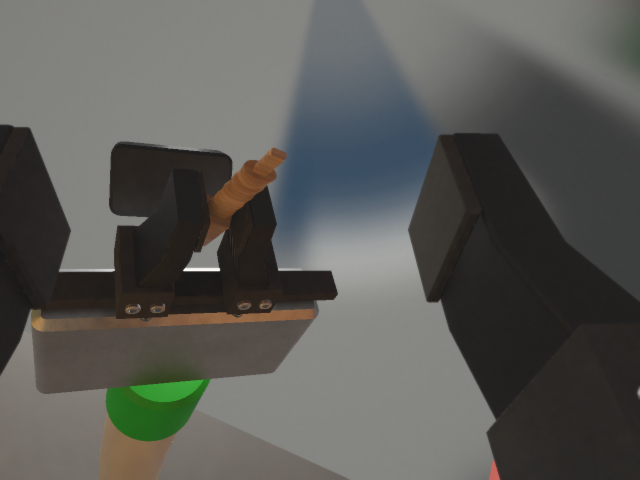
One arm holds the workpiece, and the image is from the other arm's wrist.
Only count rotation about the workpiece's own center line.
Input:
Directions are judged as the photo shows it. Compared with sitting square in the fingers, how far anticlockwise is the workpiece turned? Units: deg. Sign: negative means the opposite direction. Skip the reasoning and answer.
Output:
-18.3
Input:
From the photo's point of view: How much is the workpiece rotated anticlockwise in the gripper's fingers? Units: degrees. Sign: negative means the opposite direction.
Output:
-18.3
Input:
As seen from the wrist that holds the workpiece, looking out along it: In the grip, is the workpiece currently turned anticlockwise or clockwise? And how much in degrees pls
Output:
18.3° anticlockwise
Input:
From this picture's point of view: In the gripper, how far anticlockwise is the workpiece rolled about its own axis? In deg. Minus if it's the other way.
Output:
-18.3
